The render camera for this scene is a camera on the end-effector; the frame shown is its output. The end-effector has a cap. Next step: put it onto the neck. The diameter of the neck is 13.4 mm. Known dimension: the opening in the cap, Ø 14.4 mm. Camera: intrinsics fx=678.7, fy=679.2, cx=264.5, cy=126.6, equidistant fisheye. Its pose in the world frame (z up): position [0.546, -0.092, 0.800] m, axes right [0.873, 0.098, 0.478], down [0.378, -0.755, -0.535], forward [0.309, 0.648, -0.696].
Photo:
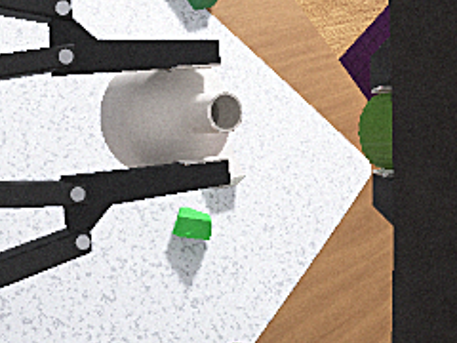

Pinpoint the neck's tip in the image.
(225, 112)

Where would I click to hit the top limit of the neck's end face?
(225, 90)

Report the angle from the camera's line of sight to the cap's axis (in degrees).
46°

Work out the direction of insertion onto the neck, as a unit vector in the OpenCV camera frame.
[-0.58, 0.02, 0.82]

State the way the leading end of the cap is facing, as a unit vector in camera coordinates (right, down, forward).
[-0.58, 0.02, 0.82]

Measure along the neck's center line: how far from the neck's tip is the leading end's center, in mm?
66 mm

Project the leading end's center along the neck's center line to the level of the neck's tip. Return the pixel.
(236, 133)

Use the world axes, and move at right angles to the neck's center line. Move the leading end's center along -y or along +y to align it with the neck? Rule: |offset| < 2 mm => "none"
+y

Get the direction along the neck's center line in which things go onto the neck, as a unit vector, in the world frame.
[-0.25, 0.46, -0.85]

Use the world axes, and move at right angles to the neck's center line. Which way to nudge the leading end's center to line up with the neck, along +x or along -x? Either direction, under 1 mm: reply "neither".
-x

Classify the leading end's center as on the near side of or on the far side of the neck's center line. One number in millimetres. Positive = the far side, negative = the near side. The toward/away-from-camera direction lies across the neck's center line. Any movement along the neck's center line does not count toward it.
4

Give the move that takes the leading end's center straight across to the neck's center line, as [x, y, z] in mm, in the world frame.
[-6.0, 3.3, 3.5]

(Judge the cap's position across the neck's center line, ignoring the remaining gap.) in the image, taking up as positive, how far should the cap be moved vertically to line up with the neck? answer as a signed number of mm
+7 mm

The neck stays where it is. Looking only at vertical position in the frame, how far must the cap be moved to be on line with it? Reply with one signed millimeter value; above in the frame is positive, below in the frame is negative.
+7 mm

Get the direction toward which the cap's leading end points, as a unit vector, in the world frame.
[-0.25, 0.46, -0.85]

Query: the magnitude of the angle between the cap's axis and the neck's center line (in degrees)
0°
